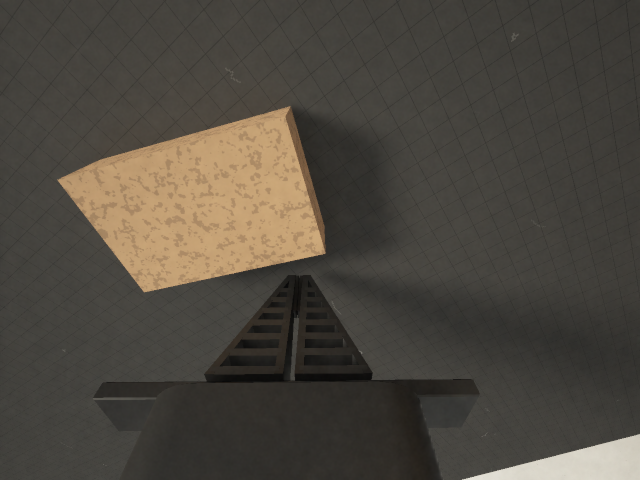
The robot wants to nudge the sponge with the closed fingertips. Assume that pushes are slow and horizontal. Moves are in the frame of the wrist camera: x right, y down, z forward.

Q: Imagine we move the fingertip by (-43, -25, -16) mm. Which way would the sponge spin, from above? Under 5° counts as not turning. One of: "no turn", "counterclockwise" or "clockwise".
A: clockwise

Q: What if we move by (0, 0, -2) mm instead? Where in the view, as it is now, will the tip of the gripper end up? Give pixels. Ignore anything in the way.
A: (299, 279)
